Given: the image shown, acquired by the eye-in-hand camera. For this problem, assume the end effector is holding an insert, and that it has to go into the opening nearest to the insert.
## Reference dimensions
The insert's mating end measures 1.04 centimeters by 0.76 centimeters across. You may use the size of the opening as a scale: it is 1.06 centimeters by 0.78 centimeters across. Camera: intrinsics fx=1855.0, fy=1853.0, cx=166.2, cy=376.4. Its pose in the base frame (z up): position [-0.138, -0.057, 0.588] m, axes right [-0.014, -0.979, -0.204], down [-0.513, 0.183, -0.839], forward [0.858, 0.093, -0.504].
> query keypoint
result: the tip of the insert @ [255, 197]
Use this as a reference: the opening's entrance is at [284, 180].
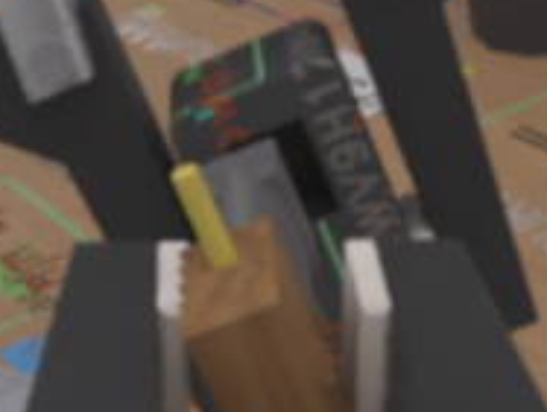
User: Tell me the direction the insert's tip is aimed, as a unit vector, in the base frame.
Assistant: [1.00, 0.00, -0.10]

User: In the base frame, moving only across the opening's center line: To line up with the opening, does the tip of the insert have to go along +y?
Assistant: No

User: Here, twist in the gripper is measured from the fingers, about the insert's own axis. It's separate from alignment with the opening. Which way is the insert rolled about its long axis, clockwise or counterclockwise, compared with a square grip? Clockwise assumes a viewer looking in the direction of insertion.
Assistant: Counterclockwise

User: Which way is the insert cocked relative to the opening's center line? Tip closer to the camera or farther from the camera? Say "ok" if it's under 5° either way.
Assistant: ok

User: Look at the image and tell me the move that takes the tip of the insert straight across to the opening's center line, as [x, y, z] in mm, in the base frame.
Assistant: [0.0, -3.0, -0.3]

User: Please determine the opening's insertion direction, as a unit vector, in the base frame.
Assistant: [0.99, 0.00, -0.10]
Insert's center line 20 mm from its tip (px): [263, 276]
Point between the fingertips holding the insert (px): [265, 313]
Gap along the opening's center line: 4.1 mm
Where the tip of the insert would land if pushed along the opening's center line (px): [253, 183]
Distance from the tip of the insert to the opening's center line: 3.0 mm
